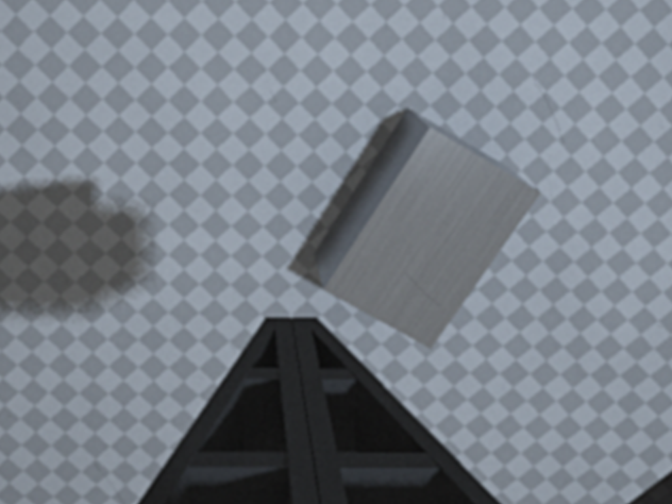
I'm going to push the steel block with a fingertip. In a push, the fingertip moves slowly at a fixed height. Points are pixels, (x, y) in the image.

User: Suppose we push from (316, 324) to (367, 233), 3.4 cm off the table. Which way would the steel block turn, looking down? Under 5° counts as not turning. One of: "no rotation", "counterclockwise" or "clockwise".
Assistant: clockwise
